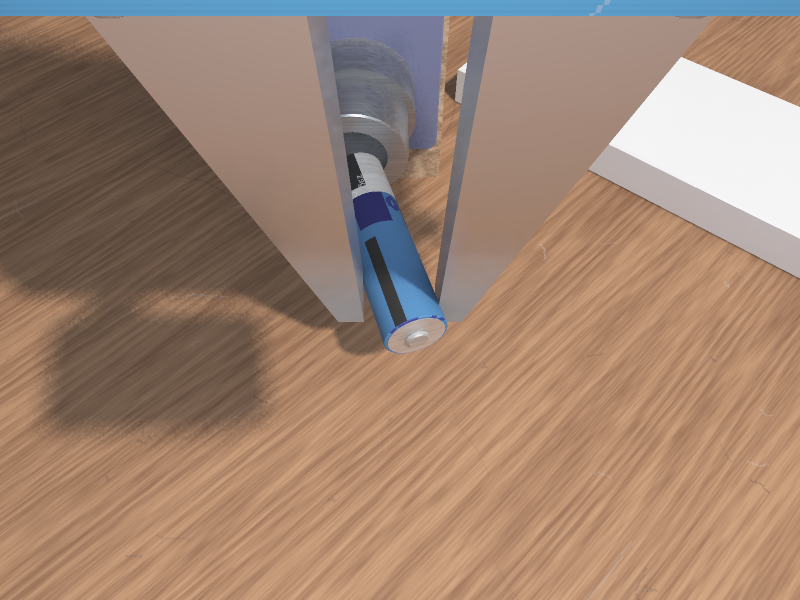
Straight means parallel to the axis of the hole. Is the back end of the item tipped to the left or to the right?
right
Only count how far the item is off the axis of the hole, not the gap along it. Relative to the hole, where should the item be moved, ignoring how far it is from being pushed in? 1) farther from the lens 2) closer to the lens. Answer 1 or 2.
2
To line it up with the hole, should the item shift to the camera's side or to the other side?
the camera's side
